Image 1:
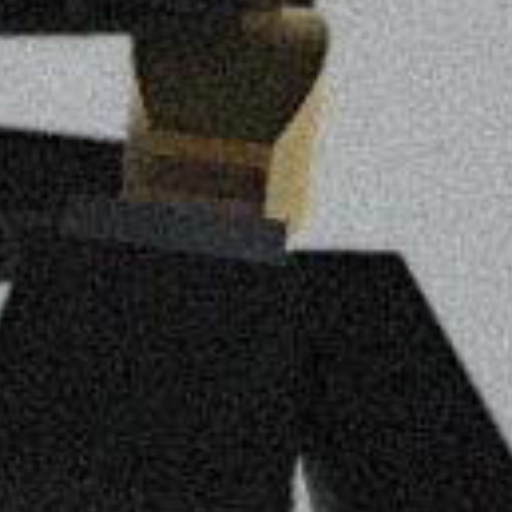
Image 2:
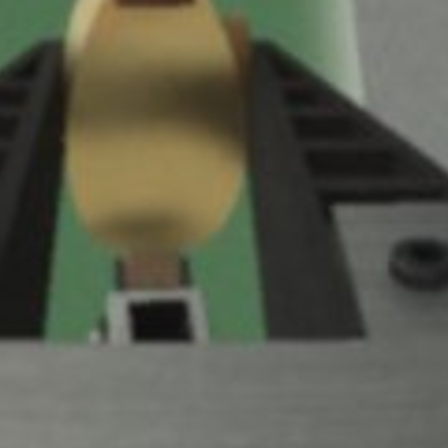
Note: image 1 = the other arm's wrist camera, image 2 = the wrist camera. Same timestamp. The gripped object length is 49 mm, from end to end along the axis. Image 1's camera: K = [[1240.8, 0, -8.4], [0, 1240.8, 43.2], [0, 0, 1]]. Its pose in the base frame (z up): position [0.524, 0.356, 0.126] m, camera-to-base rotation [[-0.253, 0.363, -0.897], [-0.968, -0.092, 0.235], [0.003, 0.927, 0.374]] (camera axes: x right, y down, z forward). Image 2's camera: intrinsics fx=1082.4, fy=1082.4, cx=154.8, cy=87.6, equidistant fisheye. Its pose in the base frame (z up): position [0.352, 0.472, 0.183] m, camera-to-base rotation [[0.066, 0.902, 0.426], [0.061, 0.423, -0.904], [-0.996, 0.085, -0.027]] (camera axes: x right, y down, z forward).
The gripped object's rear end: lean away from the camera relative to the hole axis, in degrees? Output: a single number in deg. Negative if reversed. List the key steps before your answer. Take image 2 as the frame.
Leading end at [150, 265]
30 mm back along its center line: [149, 35]
If it were straight, that would be at [151, 36]
The difference has a component of 0.4 px further from the camera
At about 3.48 px/mm, that's 0.4 / 3.48 = 0.1 mm
Its rear end leans asin(0.1 / 30) = 0° that way
Answer: 0
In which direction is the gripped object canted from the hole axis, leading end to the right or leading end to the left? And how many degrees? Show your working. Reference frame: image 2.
Leading end at [150, 265]
30 mm back along its center line: [149, 35]
If it were straight, that would be at [151, 36]
The difference has a component of 1.4 px to the left
At about 9.18 px/mm, that's 1.4 / 9.18 = 0.2 mm
Its rear end leans asin(0.2 / 30) = 0° that way
Answer: 0°
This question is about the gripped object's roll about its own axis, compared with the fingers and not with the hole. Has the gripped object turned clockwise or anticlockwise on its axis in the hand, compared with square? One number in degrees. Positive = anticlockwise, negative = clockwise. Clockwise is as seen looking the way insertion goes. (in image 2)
5
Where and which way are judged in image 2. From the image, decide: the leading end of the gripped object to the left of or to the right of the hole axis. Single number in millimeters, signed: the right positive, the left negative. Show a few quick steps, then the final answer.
Leading end at [150, 265], hole at [161, 328]
Gap along the axis ≈ 8.9 mm
Pushed straight in, it lands at [150, 323]
Its miss has a component of 11.2 px to the left
Scale that way ≈ 7.97 px/mm
Offset = 11.2 / 7.97 = 1.4 mm
Answer: -1.4
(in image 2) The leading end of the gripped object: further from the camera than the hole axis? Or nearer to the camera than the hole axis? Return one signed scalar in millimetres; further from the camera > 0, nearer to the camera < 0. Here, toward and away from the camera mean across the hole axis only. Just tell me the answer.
1.2
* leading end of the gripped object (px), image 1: [200, 222]
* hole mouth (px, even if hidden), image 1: [174, 267]
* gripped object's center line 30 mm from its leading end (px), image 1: [230, 72]
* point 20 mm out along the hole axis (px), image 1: [200, 145]
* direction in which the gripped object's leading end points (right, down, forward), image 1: [-0.26, 0.42, -0.87]
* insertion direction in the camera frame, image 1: [-0.25, 0.43, -0.87]
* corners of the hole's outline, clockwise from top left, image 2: [128, 301], [186, 299], [196, 357], [134, 360]
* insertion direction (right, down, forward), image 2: [-0.01, 0.91, 0.42]
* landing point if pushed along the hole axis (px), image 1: [188, 283]
